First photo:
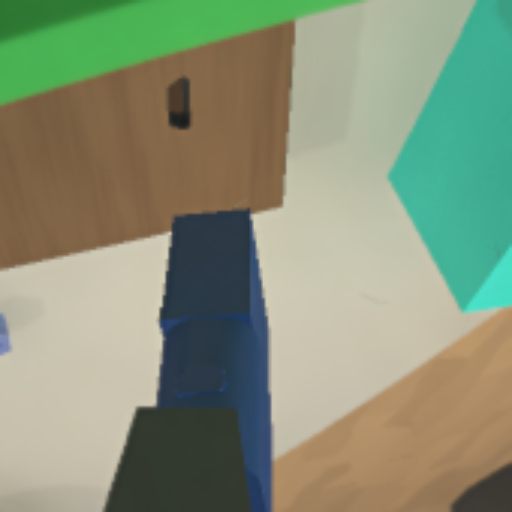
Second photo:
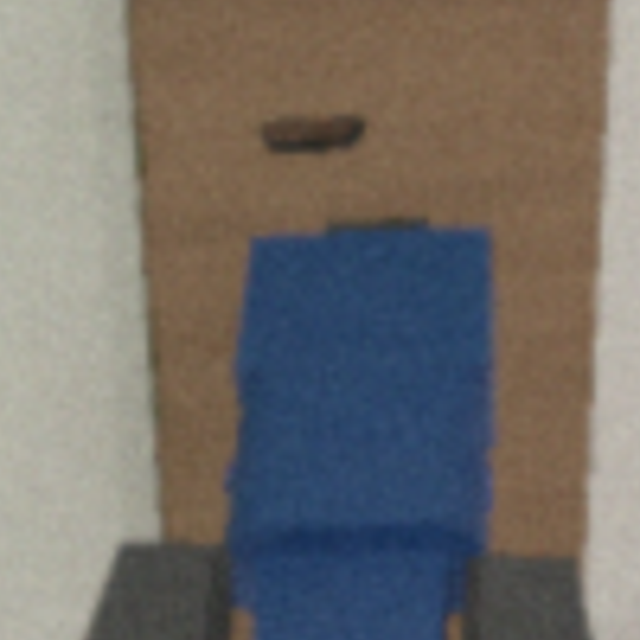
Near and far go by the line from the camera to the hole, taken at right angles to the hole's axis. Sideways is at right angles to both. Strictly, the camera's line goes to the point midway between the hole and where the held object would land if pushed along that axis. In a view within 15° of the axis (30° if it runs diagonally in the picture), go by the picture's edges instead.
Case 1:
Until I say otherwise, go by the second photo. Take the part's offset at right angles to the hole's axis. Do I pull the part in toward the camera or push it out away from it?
Pull it in toward the camera, 1 mm.
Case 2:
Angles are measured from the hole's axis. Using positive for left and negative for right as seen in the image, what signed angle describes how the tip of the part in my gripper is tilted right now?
-19°
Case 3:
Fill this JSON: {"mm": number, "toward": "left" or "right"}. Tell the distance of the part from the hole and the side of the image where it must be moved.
{"mm": 1, "toward": "left"}
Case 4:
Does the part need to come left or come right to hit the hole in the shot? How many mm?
Left, 1 mm
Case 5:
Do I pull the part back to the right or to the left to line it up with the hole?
left
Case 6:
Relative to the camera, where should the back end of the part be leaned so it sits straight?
Toward the camera
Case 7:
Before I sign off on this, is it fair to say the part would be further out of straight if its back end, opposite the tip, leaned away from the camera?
Yes
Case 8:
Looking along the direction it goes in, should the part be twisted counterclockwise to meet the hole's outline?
No.
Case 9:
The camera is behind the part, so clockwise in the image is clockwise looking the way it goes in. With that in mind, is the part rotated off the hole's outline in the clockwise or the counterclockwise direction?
It's rotated off in the counterclockwise direction.
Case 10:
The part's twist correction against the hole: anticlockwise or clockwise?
The twist correction is clockwise.
